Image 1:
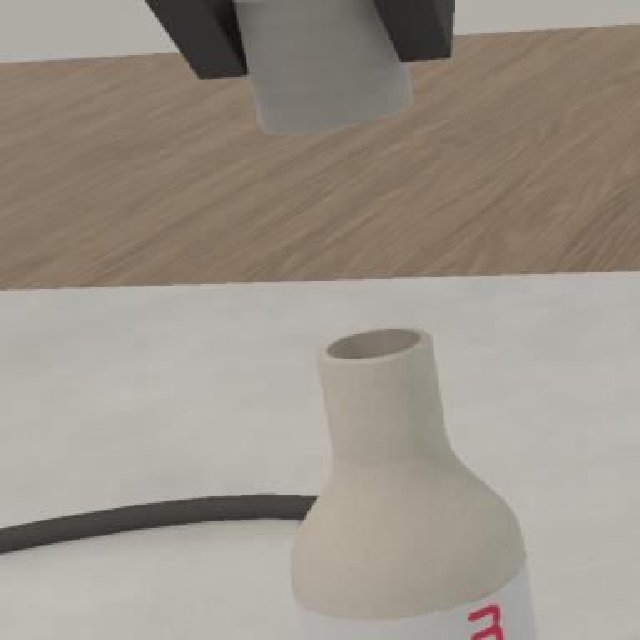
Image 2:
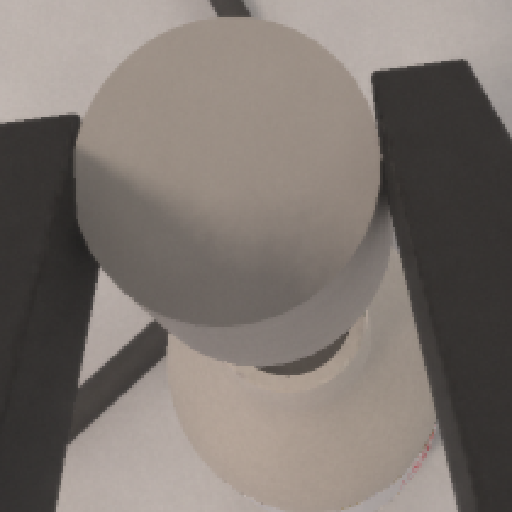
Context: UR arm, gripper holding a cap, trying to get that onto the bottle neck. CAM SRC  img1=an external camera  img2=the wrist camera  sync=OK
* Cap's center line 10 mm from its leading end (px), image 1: (324, 48)
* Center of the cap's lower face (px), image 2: (258, 225)
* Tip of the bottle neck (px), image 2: (286, 304)
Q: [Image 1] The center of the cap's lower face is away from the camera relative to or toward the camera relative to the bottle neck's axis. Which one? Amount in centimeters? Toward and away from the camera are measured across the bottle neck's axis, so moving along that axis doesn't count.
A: 0.00 cm
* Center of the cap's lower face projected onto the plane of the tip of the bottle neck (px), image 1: (374, 343)
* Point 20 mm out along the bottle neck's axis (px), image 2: (272, 264)
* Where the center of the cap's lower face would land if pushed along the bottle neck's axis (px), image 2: (287, 304)
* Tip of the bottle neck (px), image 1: (373, 343)
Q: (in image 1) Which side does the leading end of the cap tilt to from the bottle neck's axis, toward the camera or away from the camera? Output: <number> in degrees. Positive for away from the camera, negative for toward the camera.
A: -1
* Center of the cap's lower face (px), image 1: (338, 115)
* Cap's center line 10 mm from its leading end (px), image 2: (241, 194)
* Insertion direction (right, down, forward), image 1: [0.10, 0.94, 0.32]
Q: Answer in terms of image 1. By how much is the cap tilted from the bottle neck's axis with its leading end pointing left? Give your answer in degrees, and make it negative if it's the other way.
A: -2
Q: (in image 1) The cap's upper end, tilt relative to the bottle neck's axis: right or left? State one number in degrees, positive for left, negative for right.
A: 2
